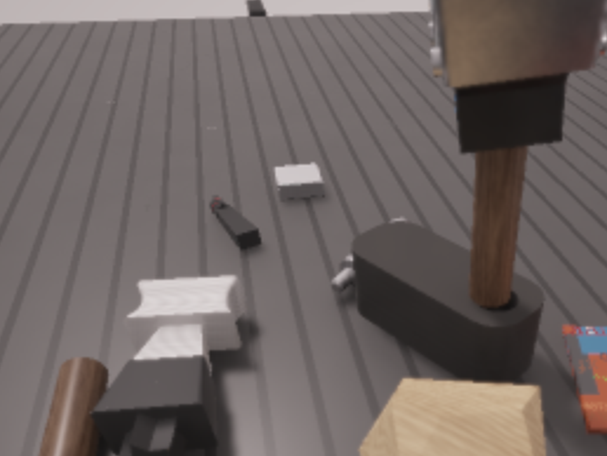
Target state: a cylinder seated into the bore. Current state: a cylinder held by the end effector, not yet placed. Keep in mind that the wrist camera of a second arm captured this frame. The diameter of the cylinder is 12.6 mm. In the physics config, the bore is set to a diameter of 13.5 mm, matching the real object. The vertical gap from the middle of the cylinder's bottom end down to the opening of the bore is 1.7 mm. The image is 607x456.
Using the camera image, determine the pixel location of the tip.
[489, 293]

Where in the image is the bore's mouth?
[496, 298]

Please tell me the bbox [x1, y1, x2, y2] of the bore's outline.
[474, 285, 518, 311]

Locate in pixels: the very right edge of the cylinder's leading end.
[510, 295]

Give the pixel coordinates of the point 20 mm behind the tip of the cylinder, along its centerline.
[494, 236]

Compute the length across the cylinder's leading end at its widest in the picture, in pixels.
42

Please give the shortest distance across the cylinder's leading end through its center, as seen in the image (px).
26

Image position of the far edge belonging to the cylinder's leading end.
[491, 281]

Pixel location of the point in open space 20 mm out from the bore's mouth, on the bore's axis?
[503, 240]

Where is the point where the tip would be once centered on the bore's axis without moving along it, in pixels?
[497, 293]

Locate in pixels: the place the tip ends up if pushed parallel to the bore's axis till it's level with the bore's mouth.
[489, 298]

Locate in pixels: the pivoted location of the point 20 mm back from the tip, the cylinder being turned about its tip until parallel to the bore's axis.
[496, 234]

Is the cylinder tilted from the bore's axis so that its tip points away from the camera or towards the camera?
Away

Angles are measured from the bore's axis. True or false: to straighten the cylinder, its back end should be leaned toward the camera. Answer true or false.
false

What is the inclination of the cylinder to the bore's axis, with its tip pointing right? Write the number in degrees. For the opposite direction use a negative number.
1
